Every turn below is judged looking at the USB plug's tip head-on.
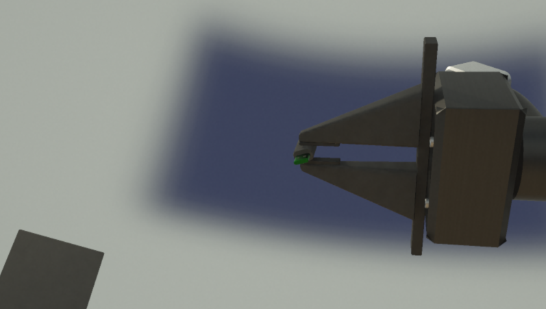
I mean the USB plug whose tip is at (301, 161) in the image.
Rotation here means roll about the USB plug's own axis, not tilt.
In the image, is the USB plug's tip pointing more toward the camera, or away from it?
Toward
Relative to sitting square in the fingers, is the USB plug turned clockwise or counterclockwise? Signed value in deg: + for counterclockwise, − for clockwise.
16
